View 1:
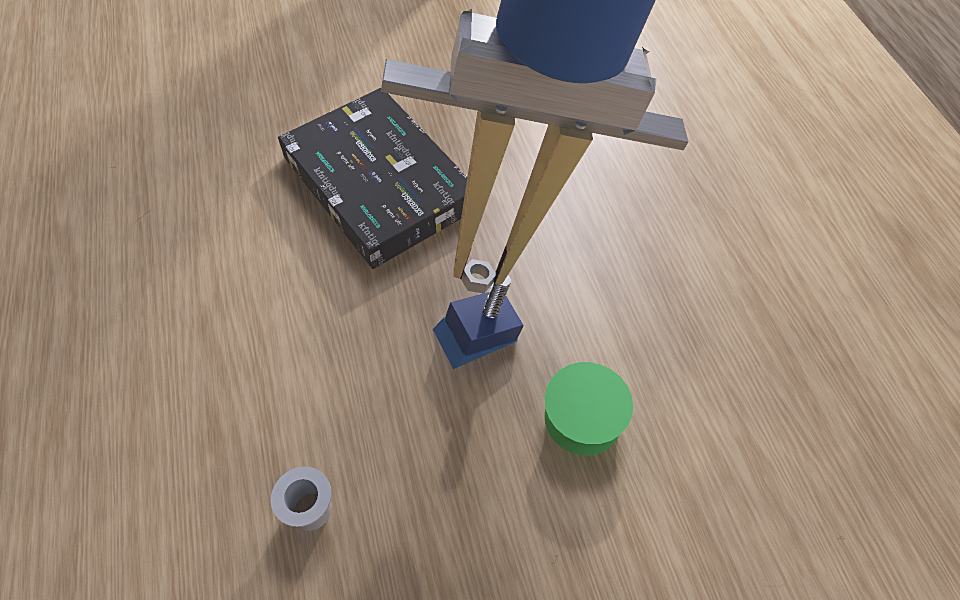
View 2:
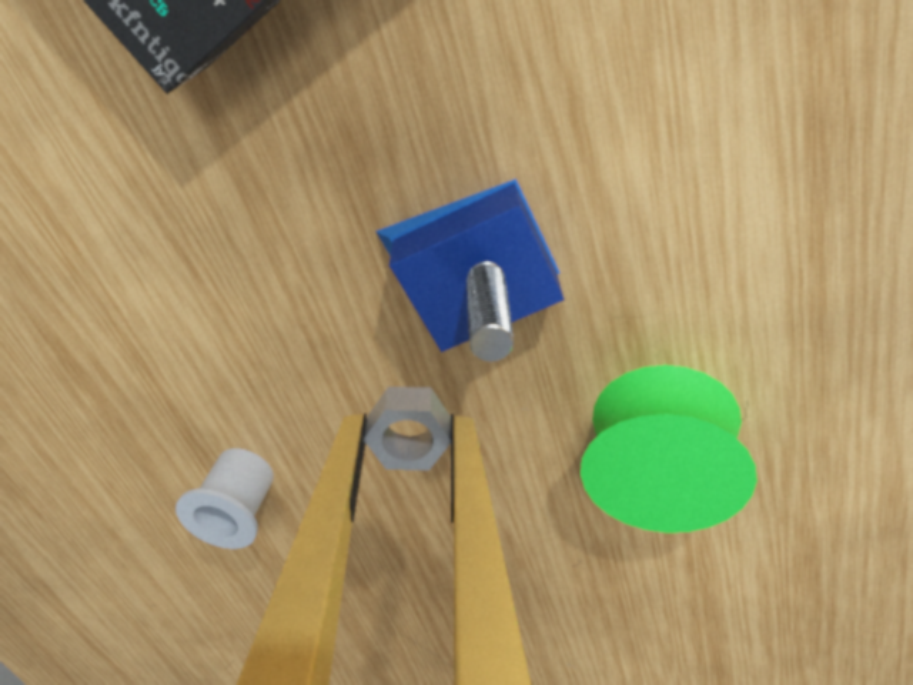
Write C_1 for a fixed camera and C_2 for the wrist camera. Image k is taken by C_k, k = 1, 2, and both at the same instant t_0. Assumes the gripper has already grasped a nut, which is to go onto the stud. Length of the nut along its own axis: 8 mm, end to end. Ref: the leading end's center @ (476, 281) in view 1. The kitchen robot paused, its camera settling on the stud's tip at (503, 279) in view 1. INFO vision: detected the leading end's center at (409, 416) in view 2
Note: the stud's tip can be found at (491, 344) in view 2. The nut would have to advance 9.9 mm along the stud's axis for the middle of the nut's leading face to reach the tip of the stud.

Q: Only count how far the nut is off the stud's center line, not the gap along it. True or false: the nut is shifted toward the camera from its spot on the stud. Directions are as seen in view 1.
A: True
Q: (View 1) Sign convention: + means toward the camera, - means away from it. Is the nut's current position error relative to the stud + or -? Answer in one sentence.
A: The error is +.
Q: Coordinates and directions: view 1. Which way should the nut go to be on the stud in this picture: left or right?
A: right
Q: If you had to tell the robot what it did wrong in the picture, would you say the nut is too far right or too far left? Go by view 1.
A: I'd say it's too far left.
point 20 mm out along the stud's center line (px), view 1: (512, 257)
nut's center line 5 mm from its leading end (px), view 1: (478, 275)
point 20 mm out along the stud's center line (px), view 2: (496, 397)
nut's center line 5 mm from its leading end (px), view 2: (408, 430)
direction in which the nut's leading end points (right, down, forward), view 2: [-0.01, -0.52, 0.85]
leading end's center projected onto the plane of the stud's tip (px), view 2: (411, 390)
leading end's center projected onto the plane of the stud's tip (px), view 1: (472, 292)
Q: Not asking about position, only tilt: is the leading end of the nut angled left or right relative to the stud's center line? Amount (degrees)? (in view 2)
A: 0°
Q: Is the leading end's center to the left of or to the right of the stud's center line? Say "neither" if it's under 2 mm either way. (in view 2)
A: left
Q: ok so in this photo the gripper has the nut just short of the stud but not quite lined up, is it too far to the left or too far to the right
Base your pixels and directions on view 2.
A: too far to the left
